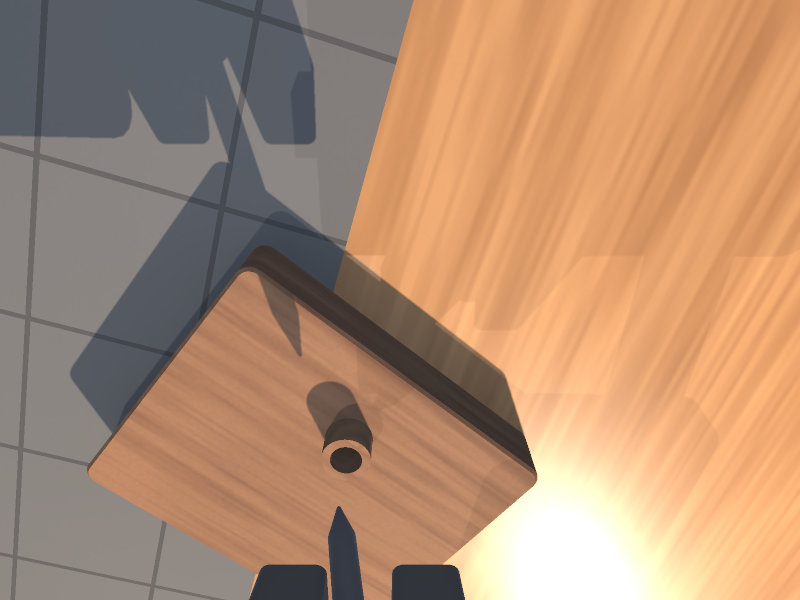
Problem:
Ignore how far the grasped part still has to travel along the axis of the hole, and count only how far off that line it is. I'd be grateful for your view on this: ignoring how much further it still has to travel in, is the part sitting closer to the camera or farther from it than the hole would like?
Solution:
farther
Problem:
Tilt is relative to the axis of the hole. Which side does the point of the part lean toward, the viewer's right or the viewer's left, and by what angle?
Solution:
The viewer's left, 9.7°
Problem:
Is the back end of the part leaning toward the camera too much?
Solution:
Yes
